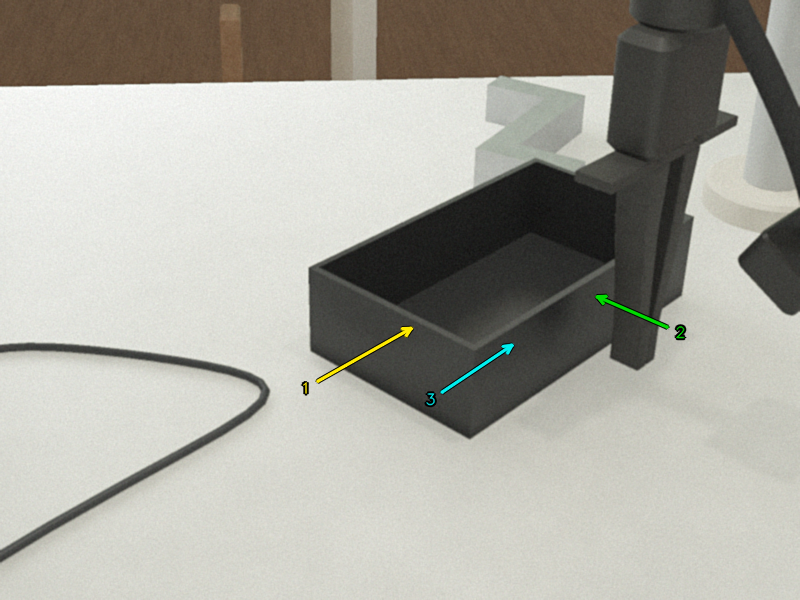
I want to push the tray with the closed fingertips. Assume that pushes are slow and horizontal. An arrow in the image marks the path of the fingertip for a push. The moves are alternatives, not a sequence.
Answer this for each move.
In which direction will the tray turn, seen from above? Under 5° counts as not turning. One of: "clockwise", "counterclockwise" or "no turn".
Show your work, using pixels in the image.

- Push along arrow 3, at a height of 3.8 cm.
Center of mass: (505, 294)
Path: (442, 392) to (512, 345)
Looking along the push, its line passes 5.2 cm right of the center of mass.
Pushing on the right turns it counterclockwise.
Answer: counterclockwise

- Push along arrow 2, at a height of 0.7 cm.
Center of mass: (505, 294)
Path: (667, 327) to (597, 296)
Looking along the push, its line passes 5.2 cm right of the center of mass.
Pushing on the right turns it counterclockwise.
Answer: counterclockwise
